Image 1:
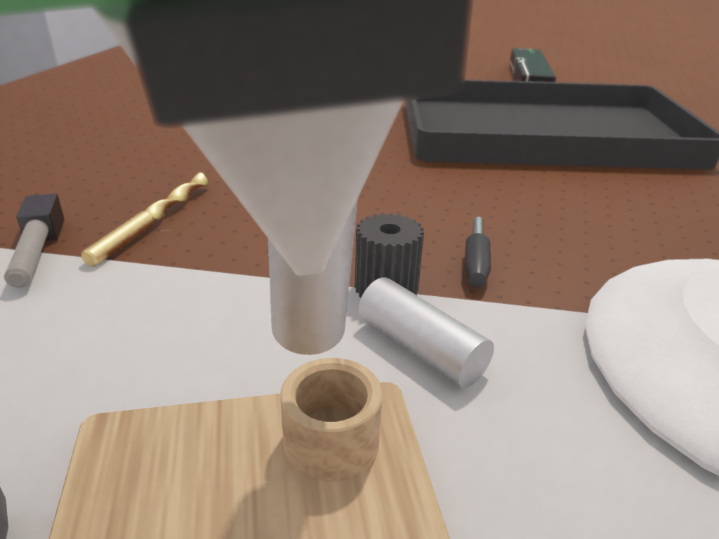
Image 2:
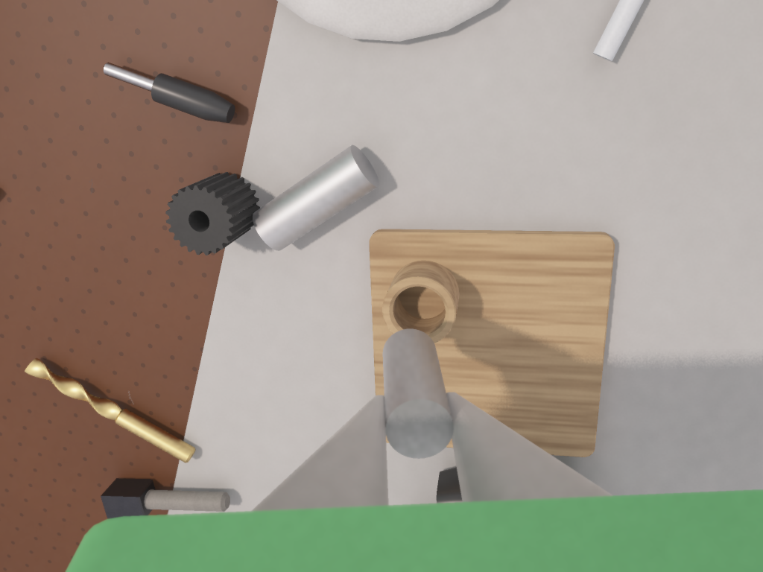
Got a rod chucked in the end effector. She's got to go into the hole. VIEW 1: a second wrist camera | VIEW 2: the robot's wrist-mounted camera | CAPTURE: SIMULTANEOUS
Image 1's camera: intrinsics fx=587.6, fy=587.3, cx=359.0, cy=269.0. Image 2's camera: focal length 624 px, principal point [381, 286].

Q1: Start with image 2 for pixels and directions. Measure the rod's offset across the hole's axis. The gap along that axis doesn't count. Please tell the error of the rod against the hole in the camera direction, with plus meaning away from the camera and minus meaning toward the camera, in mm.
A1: +4.5 mm
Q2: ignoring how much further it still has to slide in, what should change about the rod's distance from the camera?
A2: make it closer
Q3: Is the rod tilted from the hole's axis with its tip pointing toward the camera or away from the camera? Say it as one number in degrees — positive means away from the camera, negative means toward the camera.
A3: +4.2
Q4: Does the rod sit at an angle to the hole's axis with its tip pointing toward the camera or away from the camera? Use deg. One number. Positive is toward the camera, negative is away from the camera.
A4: -4.2
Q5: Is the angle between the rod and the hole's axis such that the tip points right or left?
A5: Left
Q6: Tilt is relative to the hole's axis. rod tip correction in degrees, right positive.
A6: 10.0
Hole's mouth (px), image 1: [331, 390]
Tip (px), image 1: [308, 325]
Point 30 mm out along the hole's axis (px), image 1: [331, 276]
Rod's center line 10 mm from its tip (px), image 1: [309, 290]
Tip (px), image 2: [409, 353]
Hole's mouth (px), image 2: [418, 312]
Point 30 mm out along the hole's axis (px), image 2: [404, 357]
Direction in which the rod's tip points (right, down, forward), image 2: [-0.01, -0.32, 0.95]
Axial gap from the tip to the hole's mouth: 18.3 mm
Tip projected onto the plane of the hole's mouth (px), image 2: [417, 326]
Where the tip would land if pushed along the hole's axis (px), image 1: [310, 391]
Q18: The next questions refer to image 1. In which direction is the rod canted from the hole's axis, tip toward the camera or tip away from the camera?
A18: Away
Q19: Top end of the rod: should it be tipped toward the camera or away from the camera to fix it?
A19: away
